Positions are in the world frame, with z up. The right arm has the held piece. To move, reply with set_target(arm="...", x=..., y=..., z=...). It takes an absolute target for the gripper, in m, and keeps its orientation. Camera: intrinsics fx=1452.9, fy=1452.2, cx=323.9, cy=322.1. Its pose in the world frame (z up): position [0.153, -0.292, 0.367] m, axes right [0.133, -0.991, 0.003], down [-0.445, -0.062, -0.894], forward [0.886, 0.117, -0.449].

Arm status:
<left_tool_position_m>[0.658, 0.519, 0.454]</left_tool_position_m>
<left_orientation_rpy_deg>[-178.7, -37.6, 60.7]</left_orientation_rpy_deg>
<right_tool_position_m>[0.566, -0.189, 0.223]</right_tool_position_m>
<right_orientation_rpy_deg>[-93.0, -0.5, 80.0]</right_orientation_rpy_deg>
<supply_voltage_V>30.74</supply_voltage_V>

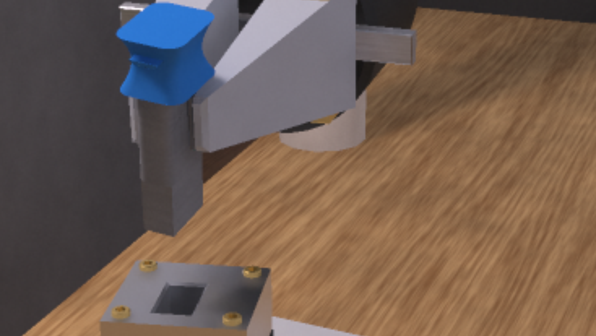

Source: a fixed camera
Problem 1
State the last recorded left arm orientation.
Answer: [-178.7, -37.6, 60.7]
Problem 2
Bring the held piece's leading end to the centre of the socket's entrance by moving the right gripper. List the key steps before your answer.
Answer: Now at [0.566, -0.189, 0.223]
Move by [-0.005, -0.002, -0.026]
x: 0.566 - 0.005 = 0.561
y: -0.189 - 0.002 = -0.191
z: 0.223 - 0.026 = 0.197
=> set_target(arm="right", x=0.561, y=-0.191, z=0.197)
